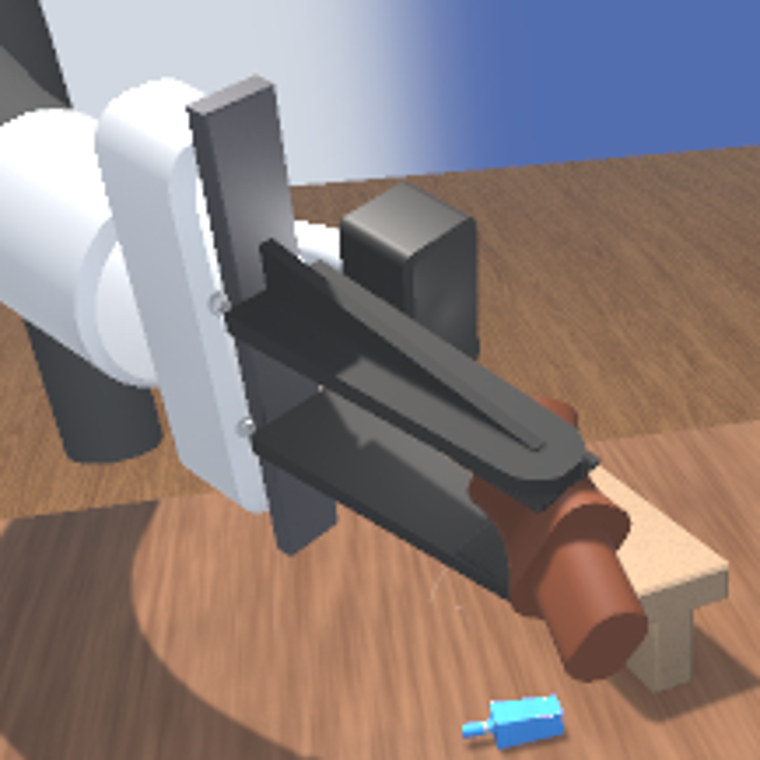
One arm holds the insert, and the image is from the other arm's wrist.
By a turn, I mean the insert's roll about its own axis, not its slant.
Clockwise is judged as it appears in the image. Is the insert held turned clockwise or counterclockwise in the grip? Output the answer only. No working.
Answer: clockwise
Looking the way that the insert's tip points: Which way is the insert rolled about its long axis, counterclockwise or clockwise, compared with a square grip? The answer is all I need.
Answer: counterclockwise
